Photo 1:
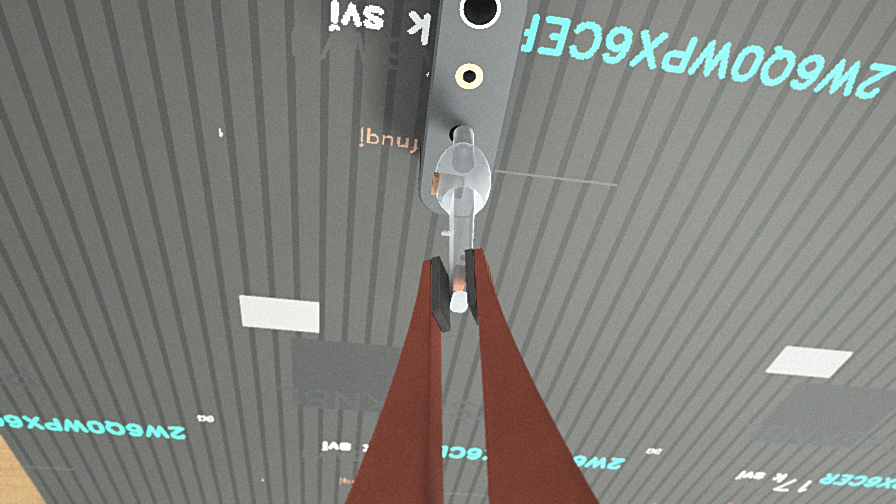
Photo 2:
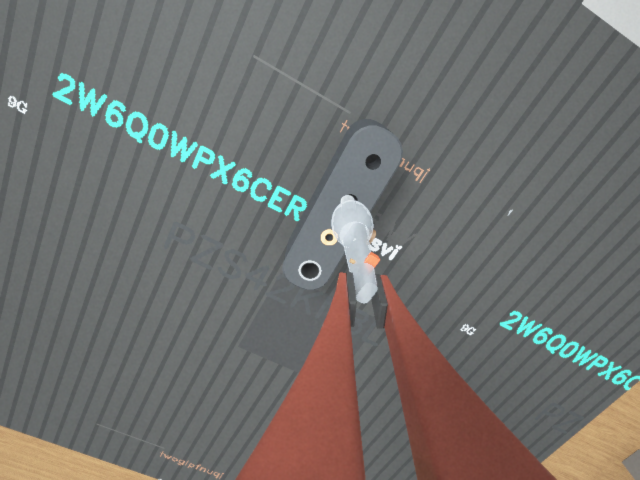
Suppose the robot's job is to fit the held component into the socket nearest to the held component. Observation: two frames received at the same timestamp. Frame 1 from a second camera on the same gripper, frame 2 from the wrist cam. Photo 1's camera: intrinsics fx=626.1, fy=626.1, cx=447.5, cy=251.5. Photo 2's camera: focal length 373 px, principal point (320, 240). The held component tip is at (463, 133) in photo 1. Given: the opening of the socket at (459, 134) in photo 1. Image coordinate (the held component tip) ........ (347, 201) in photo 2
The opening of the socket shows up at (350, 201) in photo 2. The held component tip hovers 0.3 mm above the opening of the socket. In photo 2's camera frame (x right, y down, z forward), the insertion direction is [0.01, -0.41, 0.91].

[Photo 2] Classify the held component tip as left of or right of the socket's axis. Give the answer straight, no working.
Left
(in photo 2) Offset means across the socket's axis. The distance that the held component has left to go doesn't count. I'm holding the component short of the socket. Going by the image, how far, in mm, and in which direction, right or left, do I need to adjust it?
1 mm, right
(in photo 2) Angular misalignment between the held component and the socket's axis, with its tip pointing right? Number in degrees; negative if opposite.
-1
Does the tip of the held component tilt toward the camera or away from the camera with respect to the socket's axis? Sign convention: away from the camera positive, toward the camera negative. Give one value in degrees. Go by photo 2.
-2
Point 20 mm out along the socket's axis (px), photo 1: (461, 171)
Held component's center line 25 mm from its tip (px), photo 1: (462, 178)
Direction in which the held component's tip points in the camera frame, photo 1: [0.03, -0.67, 0.74]
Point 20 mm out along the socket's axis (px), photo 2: (353, 216)
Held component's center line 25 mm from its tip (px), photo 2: (352, 223)
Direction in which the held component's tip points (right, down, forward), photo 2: [-0.01, -0.44, 0.90]
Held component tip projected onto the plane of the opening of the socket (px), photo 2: (347, 201)
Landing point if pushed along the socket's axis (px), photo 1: (463, 133)
